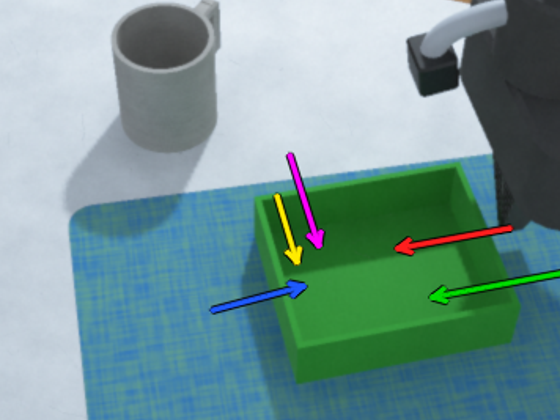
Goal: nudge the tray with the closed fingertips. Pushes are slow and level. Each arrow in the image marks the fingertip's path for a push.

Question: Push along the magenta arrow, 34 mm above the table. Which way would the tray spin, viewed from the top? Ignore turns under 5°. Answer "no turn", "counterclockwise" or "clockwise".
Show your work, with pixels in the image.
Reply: The push goes from [290, 155] to [318, 245].
In the image, it goes mostly down.
The center of mass is at [380, 275]. Projected to the push's height, it's at [382, 254].
The push's line passes left of the center of mass.
Pushing down, left of the center of mass, turns it counterclockwise.
Answer: counterclockwise
